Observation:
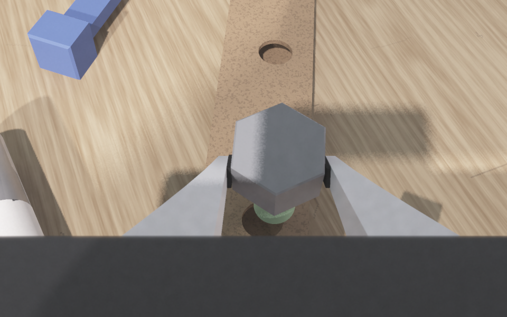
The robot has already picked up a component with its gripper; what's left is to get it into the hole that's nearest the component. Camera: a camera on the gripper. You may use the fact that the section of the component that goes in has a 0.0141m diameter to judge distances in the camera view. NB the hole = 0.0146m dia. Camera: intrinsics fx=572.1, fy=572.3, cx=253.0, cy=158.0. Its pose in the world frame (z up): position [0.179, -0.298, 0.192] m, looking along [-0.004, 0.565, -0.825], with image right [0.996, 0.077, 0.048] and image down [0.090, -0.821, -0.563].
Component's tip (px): (274, 204)
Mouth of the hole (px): (262, 219)
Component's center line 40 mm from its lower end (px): (278, 149)
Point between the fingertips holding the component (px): (276, 163)
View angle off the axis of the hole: 28.4°
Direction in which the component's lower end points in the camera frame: [0.00, 0.46, 0.89]
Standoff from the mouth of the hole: 7.5 mm
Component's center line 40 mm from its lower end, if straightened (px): (285, 134)
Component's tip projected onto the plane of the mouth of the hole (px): (272, 215)
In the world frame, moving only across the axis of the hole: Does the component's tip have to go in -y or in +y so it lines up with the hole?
-y
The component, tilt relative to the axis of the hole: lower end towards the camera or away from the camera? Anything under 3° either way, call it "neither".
Away
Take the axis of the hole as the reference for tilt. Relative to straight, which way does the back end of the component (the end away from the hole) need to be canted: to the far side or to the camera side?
Far side
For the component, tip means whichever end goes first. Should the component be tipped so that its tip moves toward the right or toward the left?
Its tip should move toward the left.
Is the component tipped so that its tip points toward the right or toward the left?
Its tip points toward the right.
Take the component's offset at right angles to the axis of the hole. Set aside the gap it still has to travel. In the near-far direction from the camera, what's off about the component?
It's too far from the camera.
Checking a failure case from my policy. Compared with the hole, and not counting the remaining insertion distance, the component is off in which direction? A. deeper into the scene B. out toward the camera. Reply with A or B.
A
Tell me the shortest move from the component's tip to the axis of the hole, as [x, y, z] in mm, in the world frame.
[-3.4, -2.3, 0.0]
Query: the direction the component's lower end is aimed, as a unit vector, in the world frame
[0.04, 0.13, -0.99]
